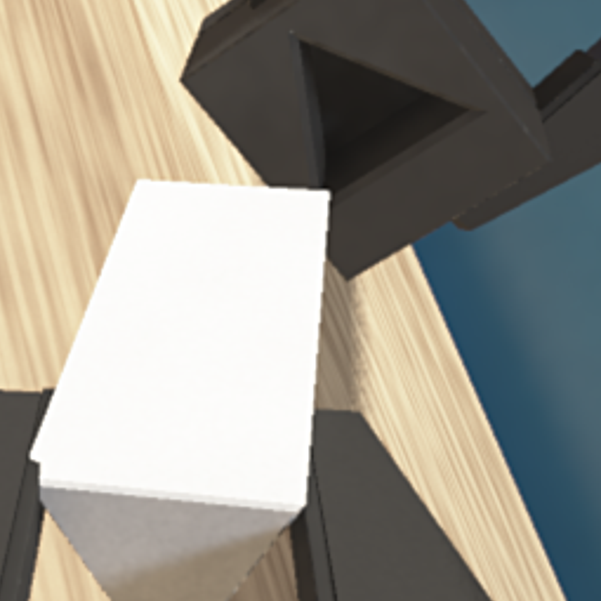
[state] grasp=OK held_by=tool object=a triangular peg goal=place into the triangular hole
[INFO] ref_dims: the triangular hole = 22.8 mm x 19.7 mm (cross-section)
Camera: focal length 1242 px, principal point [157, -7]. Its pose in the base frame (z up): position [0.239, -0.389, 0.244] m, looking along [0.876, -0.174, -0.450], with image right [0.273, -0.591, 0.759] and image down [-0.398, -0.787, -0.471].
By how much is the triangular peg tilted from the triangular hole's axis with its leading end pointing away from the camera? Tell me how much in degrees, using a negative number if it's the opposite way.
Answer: 1
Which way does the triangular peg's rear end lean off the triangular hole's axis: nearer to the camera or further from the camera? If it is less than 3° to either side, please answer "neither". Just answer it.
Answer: neither
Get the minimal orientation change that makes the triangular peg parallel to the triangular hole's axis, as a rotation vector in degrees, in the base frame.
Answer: [0, -1, 0]
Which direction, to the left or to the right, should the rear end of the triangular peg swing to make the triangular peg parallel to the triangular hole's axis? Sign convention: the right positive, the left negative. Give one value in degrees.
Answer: 0
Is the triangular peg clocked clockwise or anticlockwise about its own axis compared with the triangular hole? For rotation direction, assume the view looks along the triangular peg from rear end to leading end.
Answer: Anticlockwise
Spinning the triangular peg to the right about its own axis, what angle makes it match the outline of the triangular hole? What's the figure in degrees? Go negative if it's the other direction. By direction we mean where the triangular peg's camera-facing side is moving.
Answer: 22
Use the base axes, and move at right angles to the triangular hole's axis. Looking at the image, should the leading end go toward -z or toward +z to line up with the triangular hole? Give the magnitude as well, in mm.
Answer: +z, 17.2 mm
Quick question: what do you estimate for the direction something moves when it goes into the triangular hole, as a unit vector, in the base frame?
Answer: [0.99, 0.00, -0.13]
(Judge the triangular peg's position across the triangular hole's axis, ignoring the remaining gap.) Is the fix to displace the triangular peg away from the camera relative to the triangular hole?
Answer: No
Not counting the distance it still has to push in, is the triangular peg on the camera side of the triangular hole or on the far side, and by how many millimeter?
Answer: On the far side, 10.7 mm.
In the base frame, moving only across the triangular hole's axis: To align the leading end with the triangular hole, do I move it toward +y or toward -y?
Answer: -y
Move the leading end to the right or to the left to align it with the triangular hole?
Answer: Right
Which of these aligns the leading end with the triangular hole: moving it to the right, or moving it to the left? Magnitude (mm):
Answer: Right, 13.7 mm
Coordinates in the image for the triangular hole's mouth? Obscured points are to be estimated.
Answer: [362, 121]
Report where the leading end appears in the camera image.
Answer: [232, 233]
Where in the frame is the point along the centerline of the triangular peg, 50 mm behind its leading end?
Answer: [165, 540]
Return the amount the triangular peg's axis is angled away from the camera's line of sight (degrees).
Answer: 30°
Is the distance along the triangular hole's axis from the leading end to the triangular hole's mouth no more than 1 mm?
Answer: No
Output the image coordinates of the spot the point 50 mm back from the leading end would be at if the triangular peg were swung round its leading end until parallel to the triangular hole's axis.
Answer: [162, 546]
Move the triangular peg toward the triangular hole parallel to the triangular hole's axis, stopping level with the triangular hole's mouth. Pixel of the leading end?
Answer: [244, 180]
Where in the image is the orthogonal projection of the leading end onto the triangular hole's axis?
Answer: [360, 170]
